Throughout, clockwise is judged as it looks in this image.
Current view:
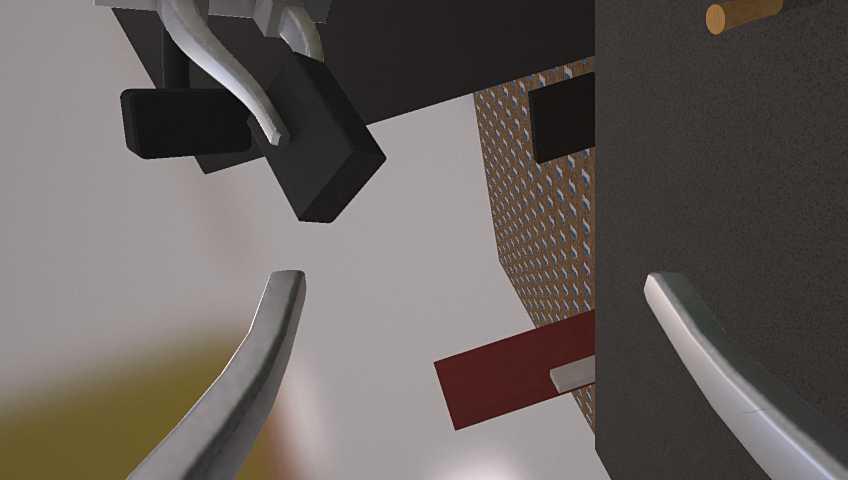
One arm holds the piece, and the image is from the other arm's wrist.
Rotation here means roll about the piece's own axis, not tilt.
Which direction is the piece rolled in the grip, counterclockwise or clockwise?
Clockwise

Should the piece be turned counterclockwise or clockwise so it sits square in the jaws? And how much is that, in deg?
19° counterclockwise
